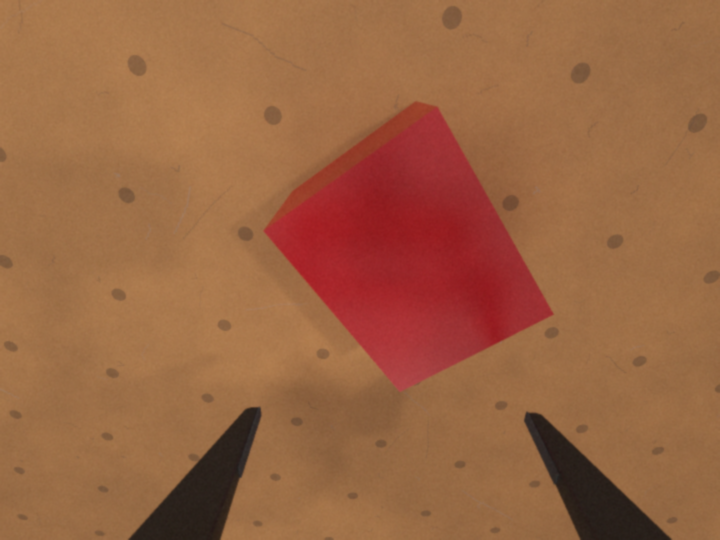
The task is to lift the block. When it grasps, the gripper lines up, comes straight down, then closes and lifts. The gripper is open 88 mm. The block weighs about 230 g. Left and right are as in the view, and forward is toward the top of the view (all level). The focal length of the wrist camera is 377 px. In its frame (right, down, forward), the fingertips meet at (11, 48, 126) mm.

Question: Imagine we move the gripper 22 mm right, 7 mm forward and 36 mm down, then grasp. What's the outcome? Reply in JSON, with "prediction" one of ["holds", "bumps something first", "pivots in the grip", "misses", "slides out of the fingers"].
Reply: {"prediction": "slides out of the fingers"}
